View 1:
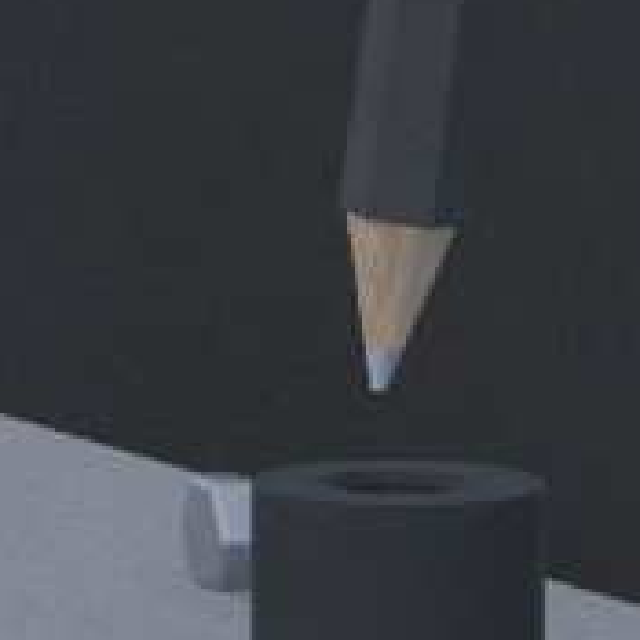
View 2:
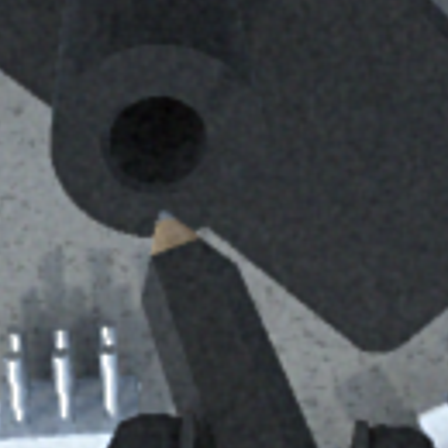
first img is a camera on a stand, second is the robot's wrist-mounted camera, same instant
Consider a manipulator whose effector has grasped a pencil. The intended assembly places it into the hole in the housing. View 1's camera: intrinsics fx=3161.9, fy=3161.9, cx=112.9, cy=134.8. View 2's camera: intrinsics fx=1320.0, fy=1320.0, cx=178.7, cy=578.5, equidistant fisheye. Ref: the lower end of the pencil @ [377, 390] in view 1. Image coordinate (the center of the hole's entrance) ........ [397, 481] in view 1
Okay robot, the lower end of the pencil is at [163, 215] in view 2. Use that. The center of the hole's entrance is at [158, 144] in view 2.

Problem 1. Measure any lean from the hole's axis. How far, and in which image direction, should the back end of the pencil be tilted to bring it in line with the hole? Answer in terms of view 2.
8° to the left

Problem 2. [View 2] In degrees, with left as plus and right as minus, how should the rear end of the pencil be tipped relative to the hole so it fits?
+8°

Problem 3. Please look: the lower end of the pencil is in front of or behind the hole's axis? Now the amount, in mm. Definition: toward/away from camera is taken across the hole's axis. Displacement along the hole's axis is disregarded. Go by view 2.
4.7 mm behind

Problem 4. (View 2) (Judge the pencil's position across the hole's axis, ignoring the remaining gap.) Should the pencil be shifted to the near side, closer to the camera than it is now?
Yes
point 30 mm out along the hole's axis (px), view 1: [396, 116]
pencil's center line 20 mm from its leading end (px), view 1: [411, 145]
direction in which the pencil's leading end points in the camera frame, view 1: [-0.13, 0.99, 0.11]
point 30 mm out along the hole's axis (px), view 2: [167, 283]
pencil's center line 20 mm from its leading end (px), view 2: [200, 312]
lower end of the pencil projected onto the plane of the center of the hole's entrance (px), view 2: [161, 182]
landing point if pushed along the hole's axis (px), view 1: [378, 490]

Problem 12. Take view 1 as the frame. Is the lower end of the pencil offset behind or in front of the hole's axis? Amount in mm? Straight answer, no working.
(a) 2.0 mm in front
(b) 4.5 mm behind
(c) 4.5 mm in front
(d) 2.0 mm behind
c

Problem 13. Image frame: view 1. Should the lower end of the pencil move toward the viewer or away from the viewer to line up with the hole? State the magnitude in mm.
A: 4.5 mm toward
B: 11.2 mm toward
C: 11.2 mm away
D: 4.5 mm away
D
